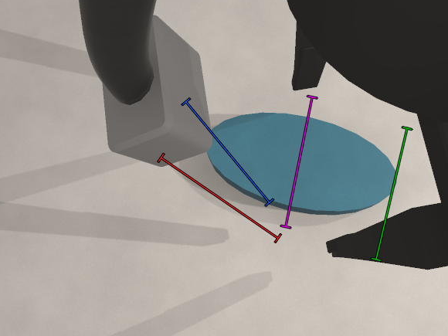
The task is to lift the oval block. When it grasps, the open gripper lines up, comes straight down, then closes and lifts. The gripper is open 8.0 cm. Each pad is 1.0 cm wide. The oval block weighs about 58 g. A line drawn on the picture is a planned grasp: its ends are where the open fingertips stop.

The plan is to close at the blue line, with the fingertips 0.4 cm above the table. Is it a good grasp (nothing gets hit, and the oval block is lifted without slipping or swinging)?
No
